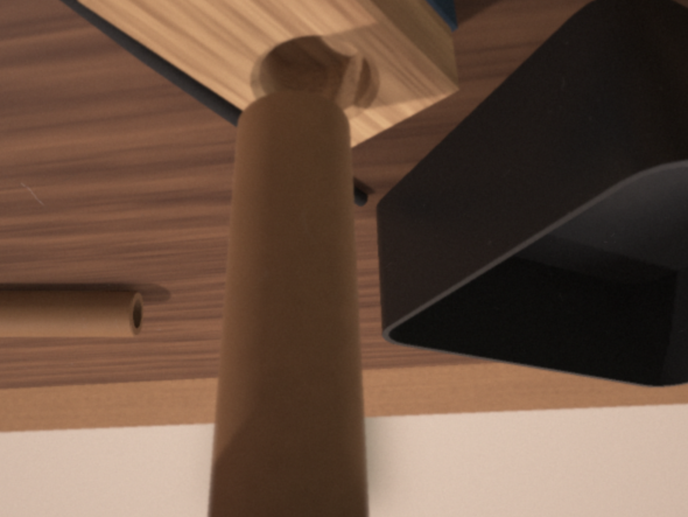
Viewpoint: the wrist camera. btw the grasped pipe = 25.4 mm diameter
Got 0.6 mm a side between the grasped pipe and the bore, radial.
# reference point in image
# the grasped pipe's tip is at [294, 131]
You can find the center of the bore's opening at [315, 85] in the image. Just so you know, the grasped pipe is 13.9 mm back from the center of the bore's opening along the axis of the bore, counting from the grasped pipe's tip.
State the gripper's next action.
Tilt the grasped pipe's back end 2 degrees farther from the camera, pivoting on its leading end. Move the grasped pipe 4.6 mm right. Then slide it straight in.
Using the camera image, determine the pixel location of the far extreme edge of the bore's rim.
[313, 121]
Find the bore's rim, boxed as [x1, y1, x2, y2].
[258, 42, 371, 121]
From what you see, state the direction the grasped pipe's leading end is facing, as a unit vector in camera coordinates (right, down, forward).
[-0.02, -0.86, 0.52]
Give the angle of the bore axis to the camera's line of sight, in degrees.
47 degrees
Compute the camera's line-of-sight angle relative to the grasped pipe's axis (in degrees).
49 degrees
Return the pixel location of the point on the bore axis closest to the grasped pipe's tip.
[314, 131]
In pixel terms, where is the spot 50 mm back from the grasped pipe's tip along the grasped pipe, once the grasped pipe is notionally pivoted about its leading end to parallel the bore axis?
[288, 343]
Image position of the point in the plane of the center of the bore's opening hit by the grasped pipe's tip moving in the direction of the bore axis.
[295, 85]
